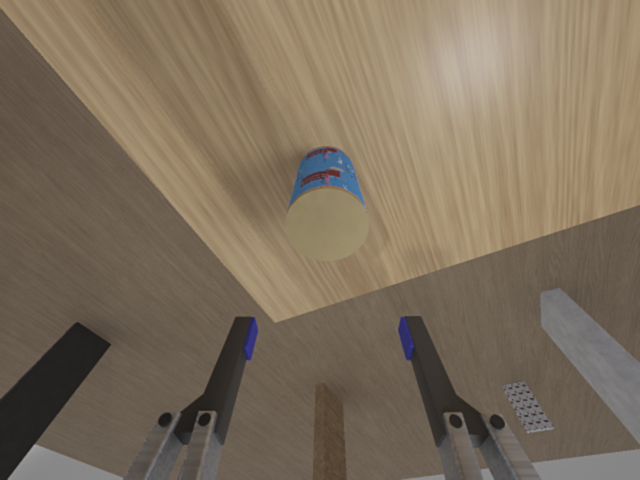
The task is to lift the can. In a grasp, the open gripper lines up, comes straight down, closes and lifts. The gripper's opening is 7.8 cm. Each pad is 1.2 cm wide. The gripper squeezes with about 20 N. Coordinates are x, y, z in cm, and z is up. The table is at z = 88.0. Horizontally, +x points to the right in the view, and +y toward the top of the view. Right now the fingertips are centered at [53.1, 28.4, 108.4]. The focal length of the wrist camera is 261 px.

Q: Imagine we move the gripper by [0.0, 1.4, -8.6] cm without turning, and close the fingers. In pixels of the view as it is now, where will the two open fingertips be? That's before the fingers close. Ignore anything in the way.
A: [278, 223] and [376, 222]

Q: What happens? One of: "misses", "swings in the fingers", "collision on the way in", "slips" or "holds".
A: holds
